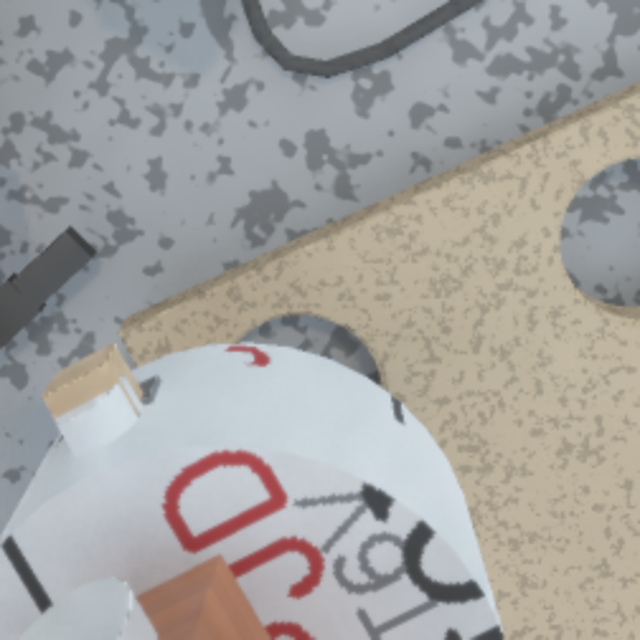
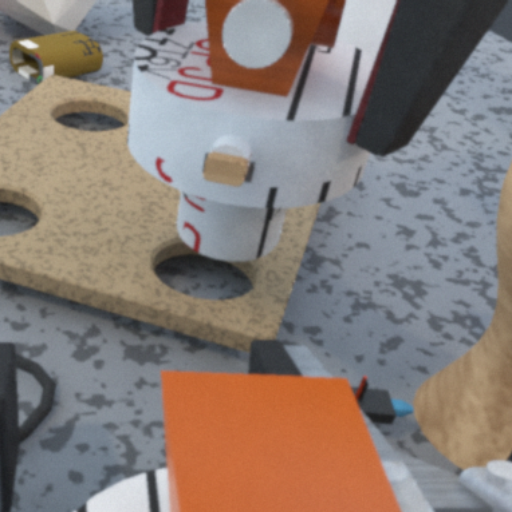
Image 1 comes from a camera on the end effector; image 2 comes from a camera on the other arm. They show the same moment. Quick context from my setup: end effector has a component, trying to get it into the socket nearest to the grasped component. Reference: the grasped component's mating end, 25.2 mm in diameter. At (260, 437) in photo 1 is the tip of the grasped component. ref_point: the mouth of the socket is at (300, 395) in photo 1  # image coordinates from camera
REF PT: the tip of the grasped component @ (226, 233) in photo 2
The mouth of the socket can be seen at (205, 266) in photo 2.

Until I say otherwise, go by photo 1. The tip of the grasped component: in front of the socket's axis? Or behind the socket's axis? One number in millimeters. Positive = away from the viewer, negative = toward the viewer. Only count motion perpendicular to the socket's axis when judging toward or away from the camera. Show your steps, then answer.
Photo 1: tip at (260, 437), socket at (300, 395)
Photo 2: tip at (226, 233), socket at (205, 266)
Let g be the gap along the axis, d the offset away from photo 1's camera, and s the offset to the right in photo 1
s ≈ -5.9 mm
In photo 1 it looks 5.8 mm out along the axis: 0.53 g + 0.85 d + 0.03 s = 5.8
In photo 2 it looks 9.0 mm out along the axis: 0.84 g + 0.43 d + 0.34 s = 9.0
Solving: g = 14.0 mm, d = -1.7 mm
Answer: -1.7

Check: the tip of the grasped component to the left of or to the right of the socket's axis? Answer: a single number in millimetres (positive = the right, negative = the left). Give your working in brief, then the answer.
Tip at (260, 437), socket at (300, 395)
Gap along the axis ≈ 14.0 mm
Pushed straight in, it lands at (266, 383)
Its miss has a component of 35.0 px to the left
Scale that way ≈ 5.97 px/mm
Offset = 35.0 / 5.97 = 5.9 mm
Answer: -5.9

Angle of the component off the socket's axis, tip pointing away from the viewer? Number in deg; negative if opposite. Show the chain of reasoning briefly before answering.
Tip at (260, 437)
30 mm back along its center line: (241, 608)
If it were straight, that would be at (241, 616)
The difference has a component of 8.5 px toward the viewer
At about 8.39 px/mm, that's 8.5 / 8.39 = 1.0 mm
Its tail end leans asin(1.0 / 30) = 2° that way, so its tip points away from the viewer
Answer: +2
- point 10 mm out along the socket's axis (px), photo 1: (299, 434)
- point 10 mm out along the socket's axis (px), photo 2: (211, 234)
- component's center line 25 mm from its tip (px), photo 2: (245, 140)
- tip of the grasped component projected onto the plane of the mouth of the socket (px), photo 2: (216, 279)

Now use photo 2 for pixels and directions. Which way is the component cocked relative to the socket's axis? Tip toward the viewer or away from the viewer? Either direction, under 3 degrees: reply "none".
none

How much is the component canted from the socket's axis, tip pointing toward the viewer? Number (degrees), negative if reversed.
-2
